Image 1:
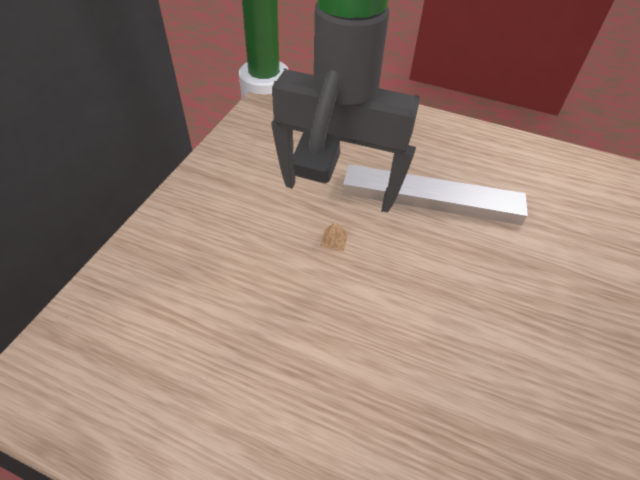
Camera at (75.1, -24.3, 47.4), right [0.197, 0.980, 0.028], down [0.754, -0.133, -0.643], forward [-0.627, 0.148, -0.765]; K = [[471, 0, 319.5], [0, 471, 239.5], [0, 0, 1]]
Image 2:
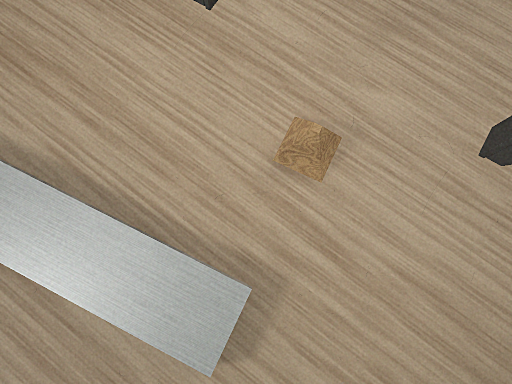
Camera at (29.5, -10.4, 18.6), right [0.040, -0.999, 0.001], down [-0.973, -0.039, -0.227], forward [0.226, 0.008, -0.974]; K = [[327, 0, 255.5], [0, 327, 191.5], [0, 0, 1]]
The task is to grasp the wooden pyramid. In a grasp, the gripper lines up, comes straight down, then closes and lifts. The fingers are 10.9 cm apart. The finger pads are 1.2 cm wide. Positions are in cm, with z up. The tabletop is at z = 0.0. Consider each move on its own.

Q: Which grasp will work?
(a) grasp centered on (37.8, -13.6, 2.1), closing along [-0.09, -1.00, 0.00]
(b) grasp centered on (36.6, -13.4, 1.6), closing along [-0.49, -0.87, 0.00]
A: (b)

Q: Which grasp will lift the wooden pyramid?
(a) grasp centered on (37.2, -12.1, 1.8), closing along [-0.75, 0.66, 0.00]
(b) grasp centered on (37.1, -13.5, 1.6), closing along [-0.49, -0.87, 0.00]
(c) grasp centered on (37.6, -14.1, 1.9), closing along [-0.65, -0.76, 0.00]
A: (b)

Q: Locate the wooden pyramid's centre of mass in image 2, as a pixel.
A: (310, 143)

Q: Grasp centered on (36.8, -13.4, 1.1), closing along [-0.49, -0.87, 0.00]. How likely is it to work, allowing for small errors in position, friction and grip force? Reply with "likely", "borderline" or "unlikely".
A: likely

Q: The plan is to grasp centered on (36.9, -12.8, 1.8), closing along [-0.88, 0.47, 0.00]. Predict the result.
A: It's held firmly, and lifts cleanly.
